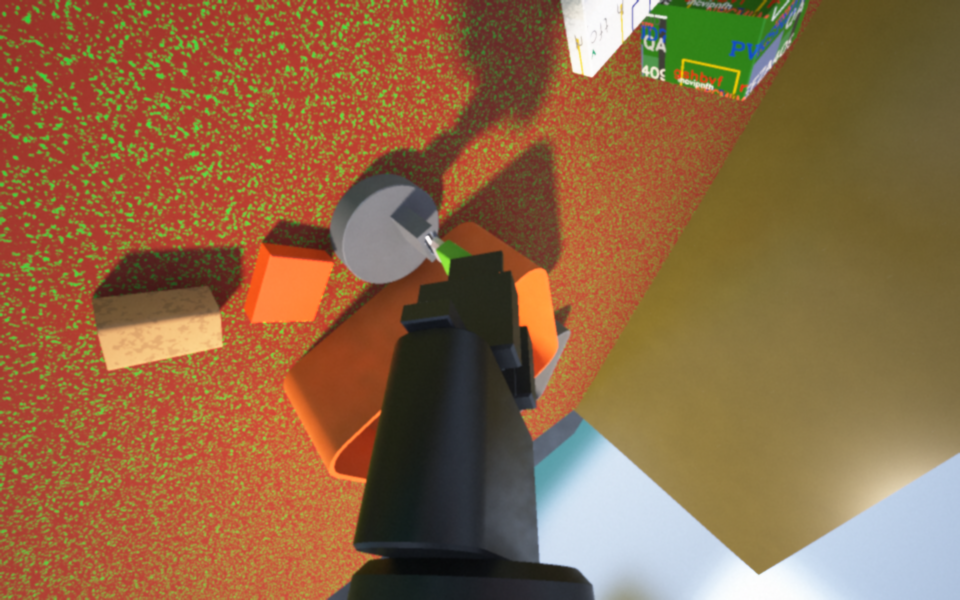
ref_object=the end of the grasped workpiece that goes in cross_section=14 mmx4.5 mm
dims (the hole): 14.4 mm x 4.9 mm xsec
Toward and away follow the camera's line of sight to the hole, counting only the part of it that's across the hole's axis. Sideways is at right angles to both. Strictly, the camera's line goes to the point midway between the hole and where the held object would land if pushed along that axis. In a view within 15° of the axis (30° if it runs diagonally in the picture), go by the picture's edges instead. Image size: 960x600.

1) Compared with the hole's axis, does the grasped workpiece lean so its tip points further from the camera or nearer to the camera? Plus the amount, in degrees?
further, 6.4°
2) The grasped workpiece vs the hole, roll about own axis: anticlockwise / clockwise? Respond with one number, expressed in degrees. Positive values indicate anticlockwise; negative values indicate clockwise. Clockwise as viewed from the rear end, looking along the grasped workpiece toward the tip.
-5.9
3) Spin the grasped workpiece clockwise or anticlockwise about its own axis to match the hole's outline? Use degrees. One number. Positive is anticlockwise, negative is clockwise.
+5.9
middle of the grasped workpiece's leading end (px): (437, 249)
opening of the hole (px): (432, 244)
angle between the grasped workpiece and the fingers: 42.1°
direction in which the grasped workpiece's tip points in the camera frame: [-0.62, -0.48, 0.62]
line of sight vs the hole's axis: 47.2°
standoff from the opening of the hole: 3.3 mm
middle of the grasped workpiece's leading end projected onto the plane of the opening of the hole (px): (433, 246)
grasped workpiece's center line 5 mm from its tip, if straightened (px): (443, 254)
